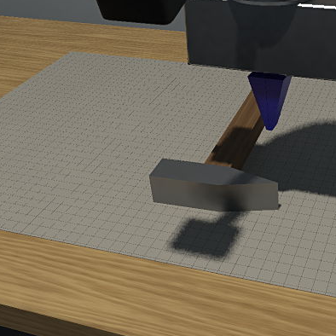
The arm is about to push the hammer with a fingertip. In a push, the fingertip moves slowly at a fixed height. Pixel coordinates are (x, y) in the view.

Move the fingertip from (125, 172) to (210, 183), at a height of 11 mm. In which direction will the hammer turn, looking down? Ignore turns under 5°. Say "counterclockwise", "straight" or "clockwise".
straight
